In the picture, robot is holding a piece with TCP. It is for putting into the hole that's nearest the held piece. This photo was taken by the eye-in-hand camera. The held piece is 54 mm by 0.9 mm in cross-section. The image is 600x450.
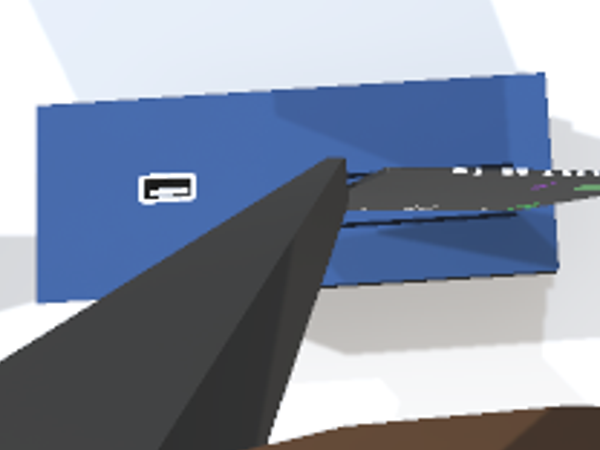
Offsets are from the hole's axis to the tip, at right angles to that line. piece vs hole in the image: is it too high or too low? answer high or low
high
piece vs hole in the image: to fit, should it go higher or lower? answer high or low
low
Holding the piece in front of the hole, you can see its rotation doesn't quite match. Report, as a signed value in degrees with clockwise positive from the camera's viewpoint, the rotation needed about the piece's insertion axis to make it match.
-3 degrees
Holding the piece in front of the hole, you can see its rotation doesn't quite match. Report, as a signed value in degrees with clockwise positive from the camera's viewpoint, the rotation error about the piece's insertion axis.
+3 degrees
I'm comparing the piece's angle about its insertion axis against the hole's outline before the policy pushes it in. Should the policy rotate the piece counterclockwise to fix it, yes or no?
Yes.
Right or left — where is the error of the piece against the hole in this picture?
Right
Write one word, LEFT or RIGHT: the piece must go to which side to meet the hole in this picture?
LEFT
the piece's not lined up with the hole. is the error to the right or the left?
to the right
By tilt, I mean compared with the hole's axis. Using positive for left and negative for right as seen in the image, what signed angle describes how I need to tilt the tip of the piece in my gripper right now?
-22°
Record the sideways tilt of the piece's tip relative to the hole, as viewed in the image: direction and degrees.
Left, 22°
